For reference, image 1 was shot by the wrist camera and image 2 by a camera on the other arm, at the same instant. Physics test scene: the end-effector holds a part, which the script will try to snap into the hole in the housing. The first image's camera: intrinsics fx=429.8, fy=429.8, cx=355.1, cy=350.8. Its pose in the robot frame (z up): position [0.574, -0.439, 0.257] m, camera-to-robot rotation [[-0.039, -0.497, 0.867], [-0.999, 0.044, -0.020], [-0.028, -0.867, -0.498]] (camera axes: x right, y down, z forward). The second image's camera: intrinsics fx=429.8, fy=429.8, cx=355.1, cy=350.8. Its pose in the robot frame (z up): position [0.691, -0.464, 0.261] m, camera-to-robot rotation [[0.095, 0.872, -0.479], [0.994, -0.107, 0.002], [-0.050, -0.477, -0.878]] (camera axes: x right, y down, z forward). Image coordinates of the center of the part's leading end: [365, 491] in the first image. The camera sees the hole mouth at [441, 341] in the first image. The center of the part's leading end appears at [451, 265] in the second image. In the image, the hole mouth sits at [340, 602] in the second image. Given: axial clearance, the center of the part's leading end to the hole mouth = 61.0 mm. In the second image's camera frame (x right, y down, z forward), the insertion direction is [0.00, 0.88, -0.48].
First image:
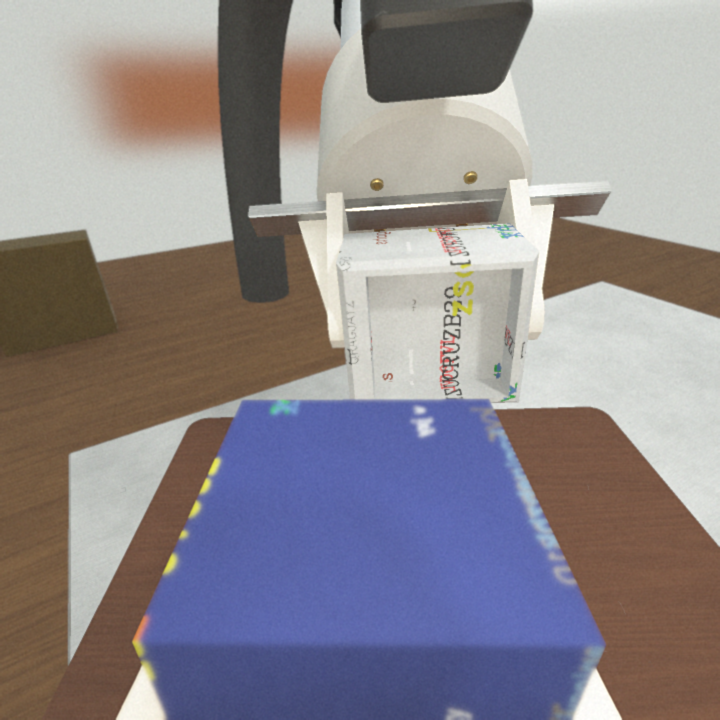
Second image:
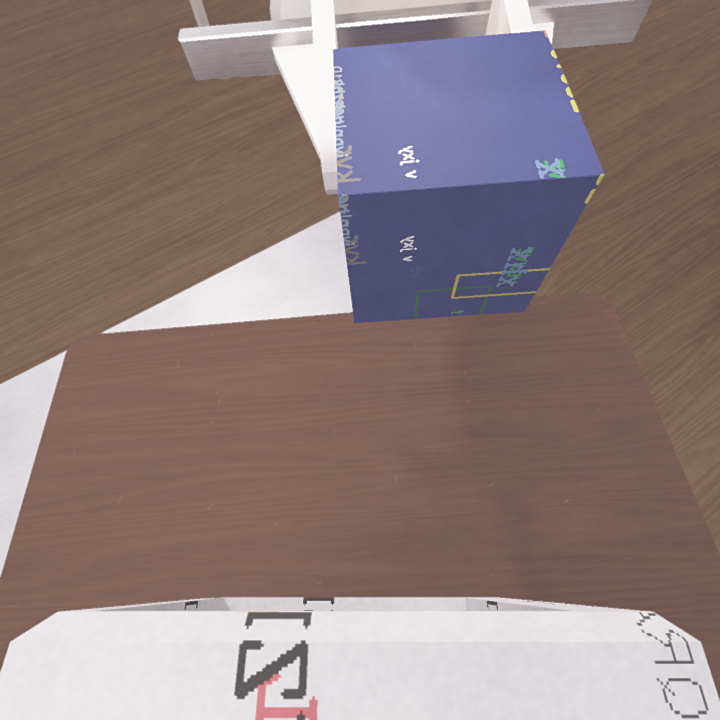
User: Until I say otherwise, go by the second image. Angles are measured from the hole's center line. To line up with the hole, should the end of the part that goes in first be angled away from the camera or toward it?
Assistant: toward

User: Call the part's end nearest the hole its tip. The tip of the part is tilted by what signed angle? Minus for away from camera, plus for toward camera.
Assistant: -3°

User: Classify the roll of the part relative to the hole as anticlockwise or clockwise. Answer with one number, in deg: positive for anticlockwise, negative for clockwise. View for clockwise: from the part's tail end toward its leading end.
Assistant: -3

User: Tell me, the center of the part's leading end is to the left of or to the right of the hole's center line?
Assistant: Right

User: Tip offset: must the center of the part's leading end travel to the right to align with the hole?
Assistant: No

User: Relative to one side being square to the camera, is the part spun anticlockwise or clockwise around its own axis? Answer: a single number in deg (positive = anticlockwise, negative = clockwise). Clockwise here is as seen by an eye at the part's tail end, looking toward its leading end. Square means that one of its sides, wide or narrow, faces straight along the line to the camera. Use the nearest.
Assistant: 14
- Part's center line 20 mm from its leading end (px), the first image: [366, 584]
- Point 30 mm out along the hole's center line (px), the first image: [455, 396]
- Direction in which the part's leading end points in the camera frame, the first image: [0.02, -0.45, 0.89]
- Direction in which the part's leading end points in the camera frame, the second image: [0.04, 0.90, -0.43]
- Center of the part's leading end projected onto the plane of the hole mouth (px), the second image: [496, 602]
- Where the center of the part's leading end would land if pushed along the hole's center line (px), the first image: [372, 343]

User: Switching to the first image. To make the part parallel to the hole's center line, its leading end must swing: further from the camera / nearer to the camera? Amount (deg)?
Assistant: 3 degrees nearer

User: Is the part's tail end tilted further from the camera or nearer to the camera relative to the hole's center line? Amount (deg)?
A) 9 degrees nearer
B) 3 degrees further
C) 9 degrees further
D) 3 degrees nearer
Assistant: D

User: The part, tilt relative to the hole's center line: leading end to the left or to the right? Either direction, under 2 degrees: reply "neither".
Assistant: Left

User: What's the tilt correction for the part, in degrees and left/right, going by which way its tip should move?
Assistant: 3° right
